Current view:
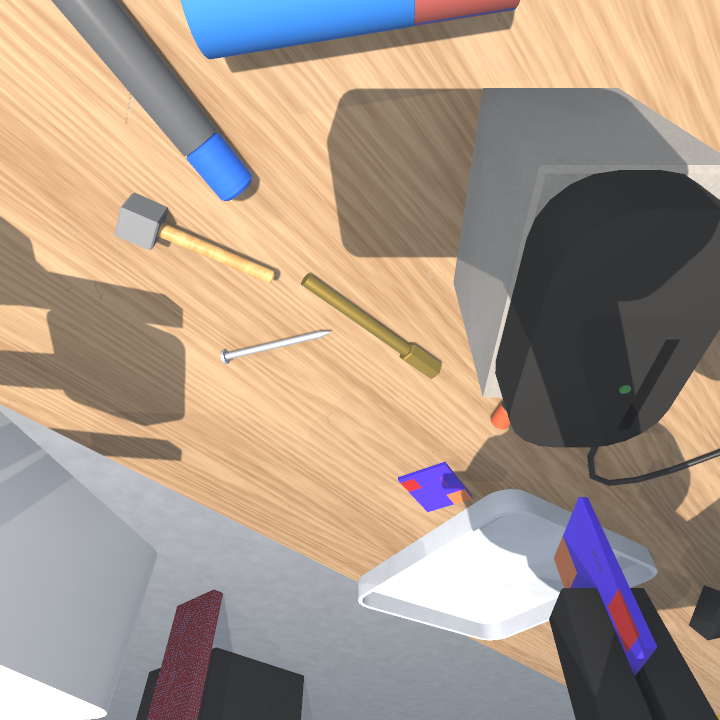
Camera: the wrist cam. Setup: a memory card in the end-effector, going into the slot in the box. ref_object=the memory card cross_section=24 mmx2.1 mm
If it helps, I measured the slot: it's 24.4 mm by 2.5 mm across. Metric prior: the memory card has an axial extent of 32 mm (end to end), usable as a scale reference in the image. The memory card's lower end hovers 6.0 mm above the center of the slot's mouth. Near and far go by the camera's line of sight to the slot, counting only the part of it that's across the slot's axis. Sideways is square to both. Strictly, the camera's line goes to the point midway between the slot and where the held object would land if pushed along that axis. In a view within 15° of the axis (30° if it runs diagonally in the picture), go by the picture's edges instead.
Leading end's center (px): (569, 528)
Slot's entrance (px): (645, 388)
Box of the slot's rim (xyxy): [616, 339, 680, 429]
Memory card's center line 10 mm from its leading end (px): (585, 567)
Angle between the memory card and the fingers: 2°
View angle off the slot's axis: 53°
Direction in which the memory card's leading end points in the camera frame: [0.00, -0.59, 0.81]
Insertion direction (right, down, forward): [0.00, -0.67, 0.74]
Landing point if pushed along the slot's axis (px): (561, 506)
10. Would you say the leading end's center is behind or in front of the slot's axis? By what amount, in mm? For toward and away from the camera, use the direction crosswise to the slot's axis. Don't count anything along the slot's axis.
Behind, 33.4 mm
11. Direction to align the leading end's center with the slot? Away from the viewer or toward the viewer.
Toward
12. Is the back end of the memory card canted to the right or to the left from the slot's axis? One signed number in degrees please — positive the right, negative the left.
3
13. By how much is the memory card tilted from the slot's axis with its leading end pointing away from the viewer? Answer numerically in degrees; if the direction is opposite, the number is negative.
5
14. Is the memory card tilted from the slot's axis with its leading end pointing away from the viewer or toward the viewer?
Away
